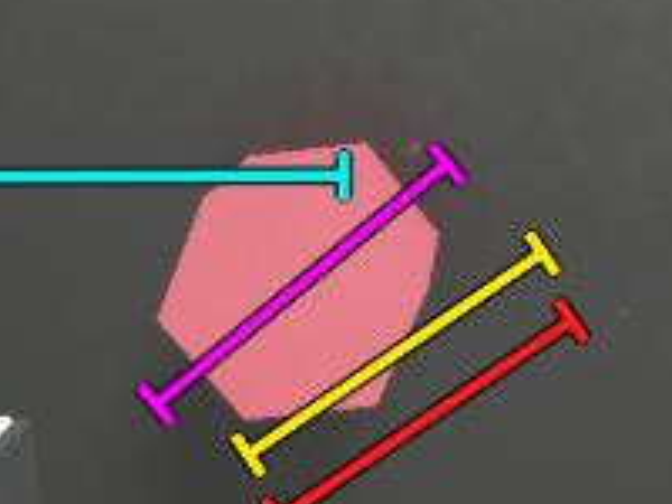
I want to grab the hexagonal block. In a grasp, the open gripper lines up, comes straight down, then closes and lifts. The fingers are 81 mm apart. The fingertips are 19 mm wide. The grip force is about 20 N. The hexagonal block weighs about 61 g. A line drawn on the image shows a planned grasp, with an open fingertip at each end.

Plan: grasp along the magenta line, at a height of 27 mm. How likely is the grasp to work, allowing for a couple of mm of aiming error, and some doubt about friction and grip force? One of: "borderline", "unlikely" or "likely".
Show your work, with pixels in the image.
Open fingertips: [156, 404] and [446, 163]
Way in: clear.
The fingers overlap it by 10 mm from their tips.
Width at the pads: 46 mm
Once gripped, the pads press on it head-on.
Weight: about 61 g
Center of mass: [308, 273], 1 mm horizontally from the middle of where it's gripped
The pads can hold that.
Answer: likely
